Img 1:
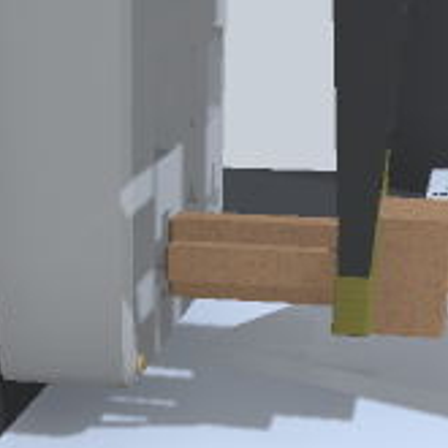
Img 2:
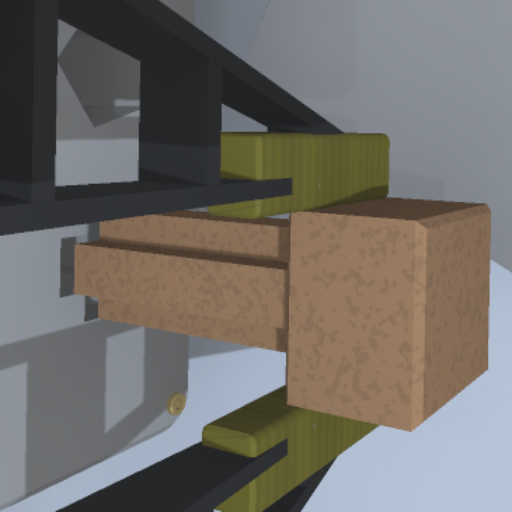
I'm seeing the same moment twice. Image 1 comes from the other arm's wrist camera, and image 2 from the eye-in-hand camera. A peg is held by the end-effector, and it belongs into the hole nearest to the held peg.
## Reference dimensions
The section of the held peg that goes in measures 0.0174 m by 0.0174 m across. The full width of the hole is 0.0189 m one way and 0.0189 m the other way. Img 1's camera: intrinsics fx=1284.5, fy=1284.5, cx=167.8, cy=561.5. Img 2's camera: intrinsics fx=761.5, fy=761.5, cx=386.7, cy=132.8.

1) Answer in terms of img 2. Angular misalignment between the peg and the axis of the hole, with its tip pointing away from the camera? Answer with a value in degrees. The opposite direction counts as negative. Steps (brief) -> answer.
Tip at [112, 259]
50 mm back along its center line: [379, 295]
If it were straight, that would be at [379, 295]
The difference has a component of 0.0 px toward the camera
At about 3.29 px/mm, that's 0.0 / 3.29 = 0.0 mm
Its rear end leans asin(0.0 / 50) = 0° that way
Answer: 0
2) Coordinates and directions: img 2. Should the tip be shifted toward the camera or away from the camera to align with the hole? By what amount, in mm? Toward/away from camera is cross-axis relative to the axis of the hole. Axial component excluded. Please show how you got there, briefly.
Img 2: tip at [112, 259], hole at [107, 259]
Img 1: tip at [170, 253], hole at [165, 254]
Let g be the gap along the axis, d the offset away from img 2's camera, and s the offset downward in img 2
s ≈ 0.0 mm
In img 2 it looks 0.7 mm out along the axis: 0.69 g + 0.72 d = 0.7
In img 1 it looks 1.2 mm out along the axis: 0.98 g - 0.19 s = 1.2
Solving: g = 1.2 mm, d = -0.2 mm
Answer: Away, 0.2 mm
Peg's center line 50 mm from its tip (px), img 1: [396, 265]
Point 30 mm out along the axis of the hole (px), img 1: [298, 261]
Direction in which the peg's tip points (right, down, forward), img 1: [-0.98, -0.09, 0.17]
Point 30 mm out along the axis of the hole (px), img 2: [253, 278]
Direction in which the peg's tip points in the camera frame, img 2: [-0.89, -0.02, 0.45]
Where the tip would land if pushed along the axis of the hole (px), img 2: [107, 259]
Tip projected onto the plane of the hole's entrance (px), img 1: [165, 253]
